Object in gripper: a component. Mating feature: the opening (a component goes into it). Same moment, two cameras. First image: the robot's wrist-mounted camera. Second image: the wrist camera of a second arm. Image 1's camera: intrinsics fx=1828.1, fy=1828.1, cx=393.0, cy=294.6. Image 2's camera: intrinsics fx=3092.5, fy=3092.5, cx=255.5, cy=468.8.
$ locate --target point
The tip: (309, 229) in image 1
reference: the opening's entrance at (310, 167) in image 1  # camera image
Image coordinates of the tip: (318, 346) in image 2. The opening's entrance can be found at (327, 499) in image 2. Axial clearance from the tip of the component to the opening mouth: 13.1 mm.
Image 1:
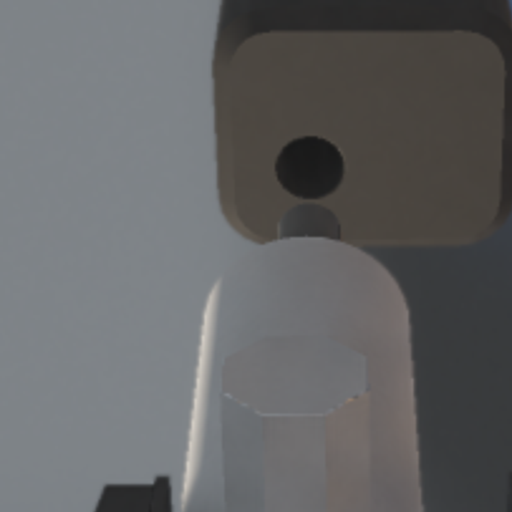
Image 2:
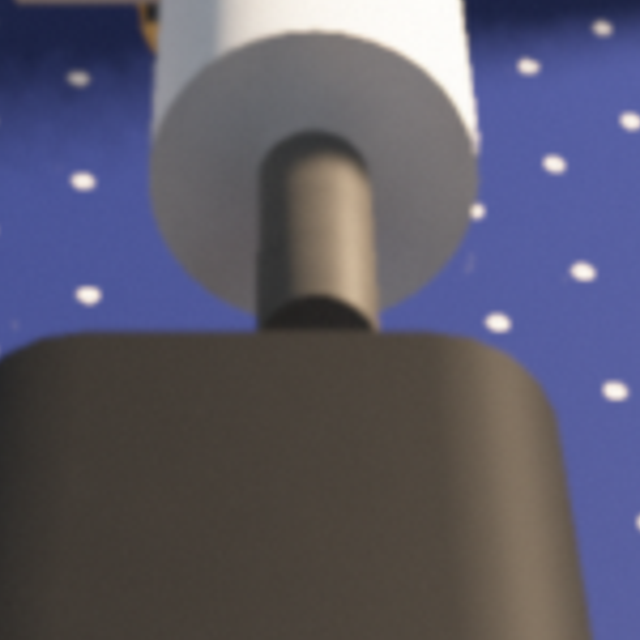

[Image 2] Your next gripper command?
It's lined up and straight, so slide it straight in.
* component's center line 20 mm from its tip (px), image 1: (306, 347)
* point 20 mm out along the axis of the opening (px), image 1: (308, 269)
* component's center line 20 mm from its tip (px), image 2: (312, 152)
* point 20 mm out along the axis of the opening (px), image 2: (319, 274)
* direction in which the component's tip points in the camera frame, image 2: [0.00, 0.53, -0.85]
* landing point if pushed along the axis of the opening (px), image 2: (323, 499)
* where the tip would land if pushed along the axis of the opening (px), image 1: (310, 166)
